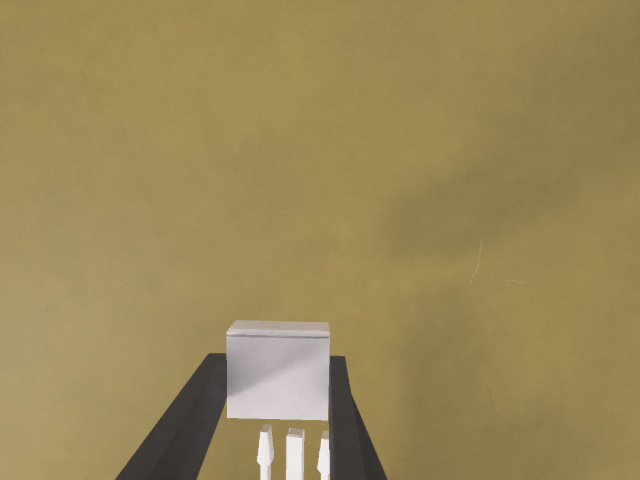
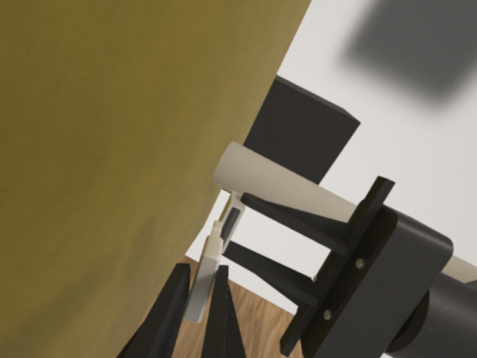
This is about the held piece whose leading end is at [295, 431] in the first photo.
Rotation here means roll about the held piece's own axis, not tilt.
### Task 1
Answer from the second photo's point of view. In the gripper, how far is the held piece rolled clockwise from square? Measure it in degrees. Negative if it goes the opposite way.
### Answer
+14.6

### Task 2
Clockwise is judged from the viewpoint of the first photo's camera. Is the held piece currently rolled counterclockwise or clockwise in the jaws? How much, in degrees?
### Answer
Counterclockwise, 14.6 degrees

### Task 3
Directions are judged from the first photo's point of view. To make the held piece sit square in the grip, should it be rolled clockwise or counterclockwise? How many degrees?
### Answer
Clockwise, 14.6 degrees
